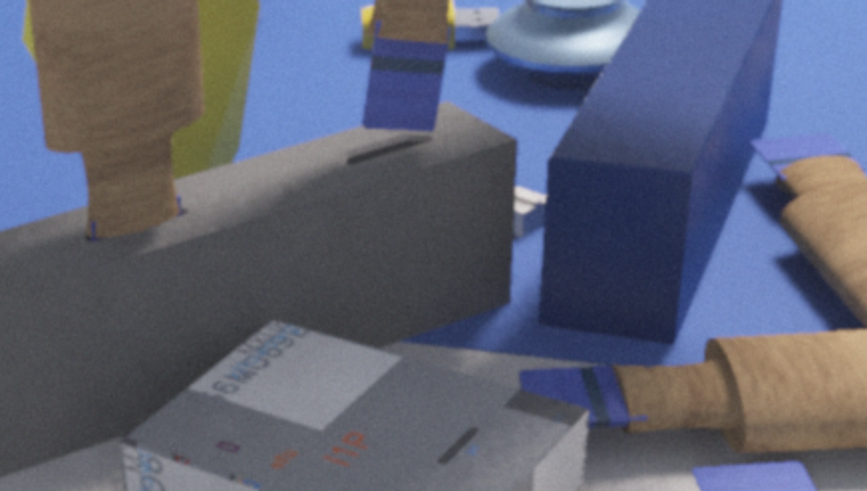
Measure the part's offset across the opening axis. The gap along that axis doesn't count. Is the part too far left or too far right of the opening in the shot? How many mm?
Right, 2 mm
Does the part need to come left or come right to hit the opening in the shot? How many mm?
Left, 2 mm
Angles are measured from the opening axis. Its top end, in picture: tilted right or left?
right
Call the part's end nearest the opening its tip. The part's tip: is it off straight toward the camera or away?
Toward, by 18.6°.
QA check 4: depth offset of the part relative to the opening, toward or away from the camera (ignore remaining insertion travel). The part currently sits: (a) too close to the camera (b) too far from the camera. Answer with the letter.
a
